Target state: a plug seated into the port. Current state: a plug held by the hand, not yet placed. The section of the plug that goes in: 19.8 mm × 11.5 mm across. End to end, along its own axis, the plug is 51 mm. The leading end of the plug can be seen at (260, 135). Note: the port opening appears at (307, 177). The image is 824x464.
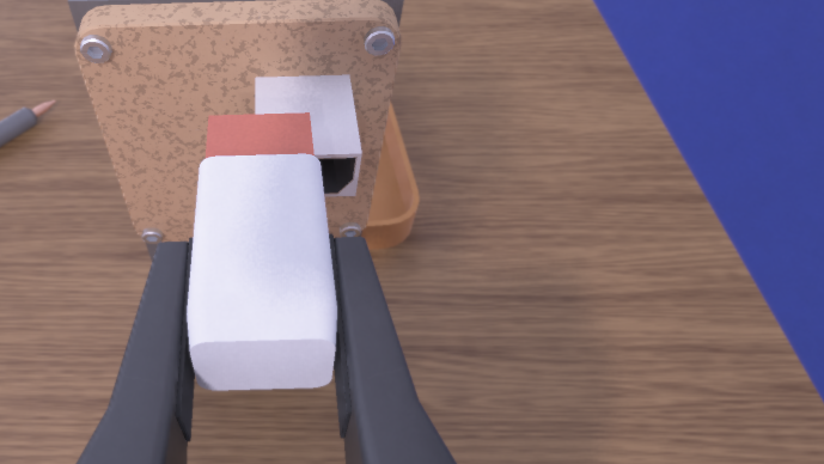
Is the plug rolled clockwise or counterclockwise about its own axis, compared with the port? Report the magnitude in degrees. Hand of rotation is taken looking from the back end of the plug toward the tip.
0.0°

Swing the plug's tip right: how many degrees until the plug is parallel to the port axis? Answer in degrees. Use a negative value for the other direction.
0.3

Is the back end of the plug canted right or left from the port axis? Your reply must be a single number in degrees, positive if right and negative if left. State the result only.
0.3

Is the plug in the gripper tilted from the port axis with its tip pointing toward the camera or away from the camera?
away

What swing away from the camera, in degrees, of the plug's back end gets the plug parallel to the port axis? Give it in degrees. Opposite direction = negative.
4.5

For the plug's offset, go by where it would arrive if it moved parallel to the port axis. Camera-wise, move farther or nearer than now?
Farther

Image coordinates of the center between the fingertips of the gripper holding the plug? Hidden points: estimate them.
(262, 254)

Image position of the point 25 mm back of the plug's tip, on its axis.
(261, 230)

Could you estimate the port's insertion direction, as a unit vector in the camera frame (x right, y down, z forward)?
[-0.02, -0.78, 0.62]

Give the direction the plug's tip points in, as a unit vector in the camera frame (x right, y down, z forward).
[-0.02, -0.73, 0.68]

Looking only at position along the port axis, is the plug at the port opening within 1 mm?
yes

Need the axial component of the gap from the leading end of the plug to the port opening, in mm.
0.6

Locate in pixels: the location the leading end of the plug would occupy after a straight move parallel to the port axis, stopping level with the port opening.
(260, 133)
